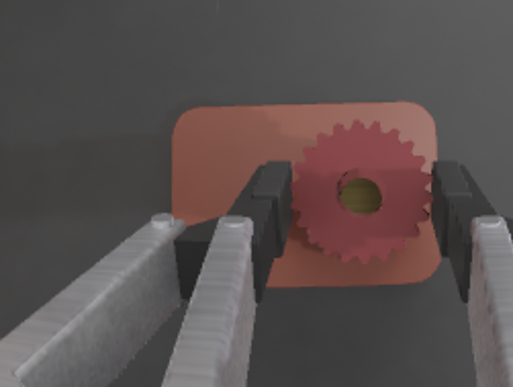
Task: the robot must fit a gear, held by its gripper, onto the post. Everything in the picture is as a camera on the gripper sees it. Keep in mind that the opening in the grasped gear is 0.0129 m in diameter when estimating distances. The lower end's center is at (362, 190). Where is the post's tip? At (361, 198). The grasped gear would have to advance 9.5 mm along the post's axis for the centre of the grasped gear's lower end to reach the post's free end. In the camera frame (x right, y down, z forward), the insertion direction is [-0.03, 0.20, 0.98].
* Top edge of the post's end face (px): (361, 177)
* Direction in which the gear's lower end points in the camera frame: [0.08, 0.07, 0.99]
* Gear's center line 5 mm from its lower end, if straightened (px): (363, 189)
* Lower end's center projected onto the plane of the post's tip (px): (362, 192)

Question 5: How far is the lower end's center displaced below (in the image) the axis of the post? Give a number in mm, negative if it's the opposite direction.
-2

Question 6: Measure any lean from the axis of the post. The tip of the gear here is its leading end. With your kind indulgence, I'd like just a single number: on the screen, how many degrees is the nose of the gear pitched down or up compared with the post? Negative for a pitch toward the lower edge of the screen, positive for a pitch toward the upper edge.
+8°

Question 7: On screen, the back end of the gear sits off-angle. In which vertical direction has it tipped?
Down
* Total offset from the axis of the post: 2 mm
